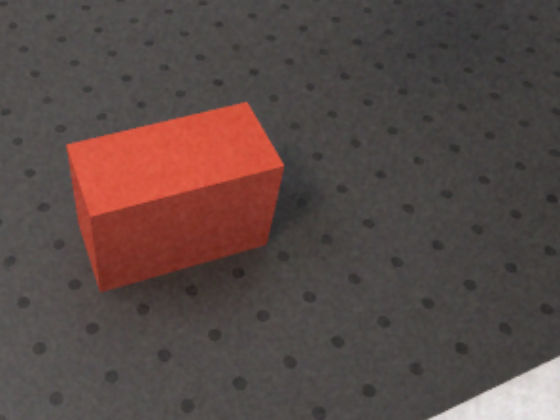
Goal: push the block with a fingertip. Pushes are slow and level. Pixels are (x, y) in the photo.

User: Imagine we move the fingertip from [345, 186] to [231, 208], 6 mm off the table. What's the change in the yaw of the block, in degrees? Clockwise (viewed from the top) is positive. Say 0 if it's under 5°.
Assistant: 0
